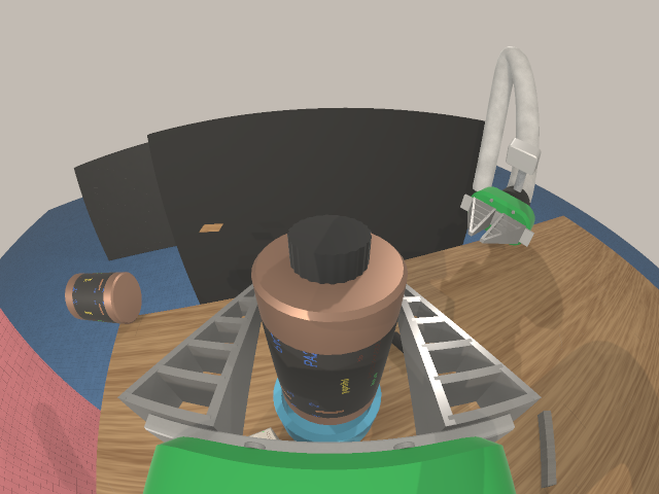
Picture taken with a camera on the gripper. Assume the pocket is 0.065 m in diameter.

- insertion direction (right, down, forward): [0.00, 0.83, 0.56]
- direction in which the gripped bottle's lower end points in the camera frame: [0.00, 0.85, 0.52]
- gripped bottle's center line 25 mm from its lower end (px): (329, 363)
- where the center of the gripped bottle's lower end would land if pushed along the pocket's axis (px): (329, 392)
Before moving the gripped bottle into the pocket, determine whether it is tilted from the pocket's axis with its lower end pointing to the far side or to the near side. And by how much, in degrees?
near side, 2°
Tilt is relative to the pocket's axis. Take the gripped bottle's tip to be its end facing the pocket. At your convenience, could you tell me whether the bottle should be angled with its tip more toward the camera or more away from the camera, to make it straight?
Away
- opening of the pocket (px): (327, 392)
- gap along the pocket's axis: 16.6 mm
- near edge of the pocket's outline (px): (327, 434)
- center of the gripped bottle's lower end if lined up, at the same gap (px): (326, 382)
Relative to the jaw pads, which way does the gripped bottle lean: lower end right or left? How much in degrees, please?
0°
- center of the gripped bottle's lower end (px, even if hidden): (329, 383)
